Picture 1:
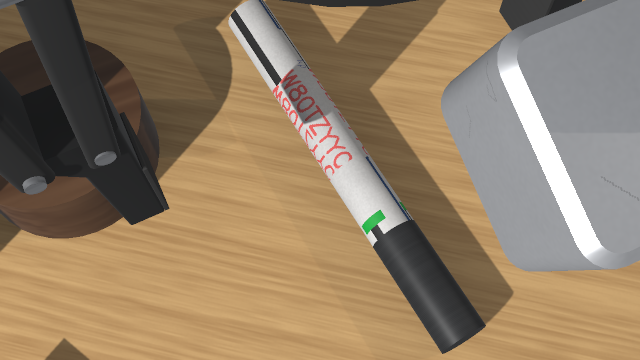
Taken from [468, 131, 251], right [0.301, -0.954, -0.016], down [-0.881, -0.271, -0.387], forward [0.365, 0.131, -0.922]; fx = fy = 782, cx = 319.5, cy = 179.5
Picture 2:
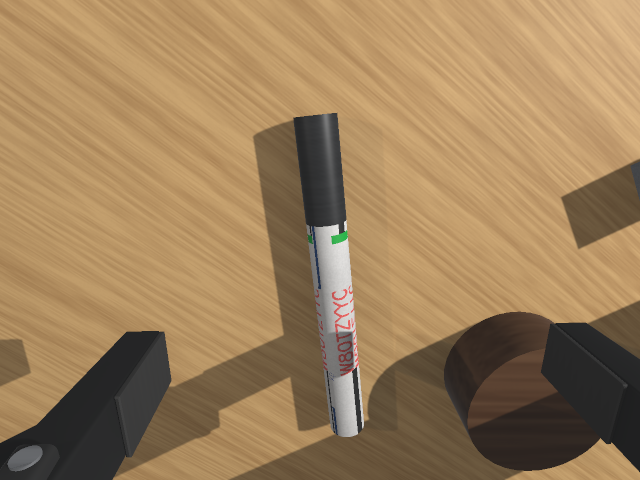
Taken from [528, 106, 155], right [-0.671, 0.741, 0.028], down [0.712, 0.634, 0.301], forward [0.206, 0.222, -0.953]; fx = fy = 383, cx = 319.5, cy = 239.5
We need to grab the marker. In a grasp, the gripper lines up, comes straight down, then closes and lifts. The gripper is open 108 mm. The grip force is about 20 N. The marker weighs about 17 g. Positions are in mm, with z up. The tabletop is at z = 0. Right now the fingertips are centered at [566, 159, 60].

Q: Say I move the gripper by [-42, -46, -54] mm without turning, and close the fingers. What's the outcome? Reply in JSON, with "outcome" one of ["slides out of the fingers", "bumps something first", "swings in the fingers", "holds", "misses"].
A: {"outcome": "holds"}

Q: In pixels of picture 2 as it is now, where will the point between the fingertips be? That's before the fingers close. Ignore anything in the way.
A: [329, 124]

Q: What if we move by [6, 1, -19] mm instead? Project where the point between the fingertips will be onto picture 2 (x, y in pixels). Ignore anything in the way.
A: [342, 333]
